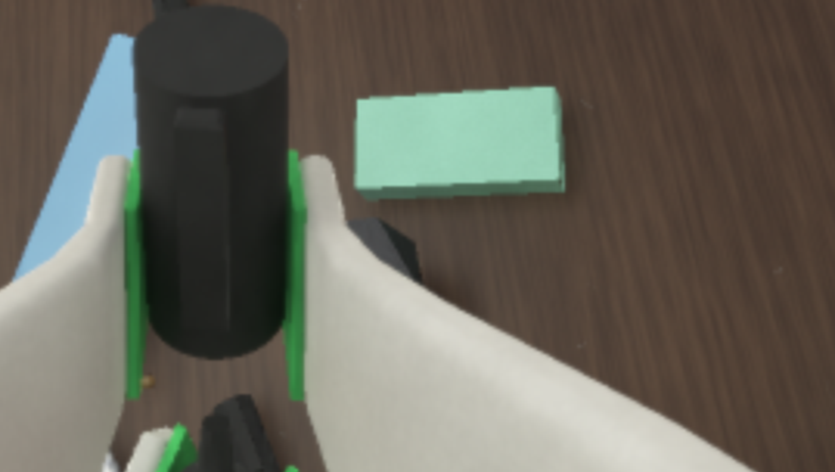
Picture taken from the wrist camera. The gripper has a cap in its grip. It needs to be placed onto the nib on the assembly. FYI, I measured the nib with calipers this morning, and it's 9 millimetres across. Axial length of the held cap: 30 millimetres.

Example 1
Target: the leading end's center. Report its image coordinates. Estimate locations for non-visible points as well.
(216, 307)

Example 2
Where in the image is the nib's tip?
(215, 423)

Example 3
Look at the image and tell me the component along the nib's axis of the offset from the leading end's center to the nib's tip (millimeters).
13.5 mm

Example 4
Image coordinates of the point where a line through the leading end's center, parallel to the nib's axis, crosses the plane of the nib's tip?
(216, 423)

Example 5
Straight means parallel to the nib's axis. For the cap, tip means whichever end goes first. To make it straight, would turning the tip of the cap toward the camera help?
Yes

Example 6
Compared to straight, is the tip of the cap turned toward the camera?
No

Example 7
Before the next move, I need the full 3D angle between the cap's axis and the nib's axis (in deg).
9.2 deg
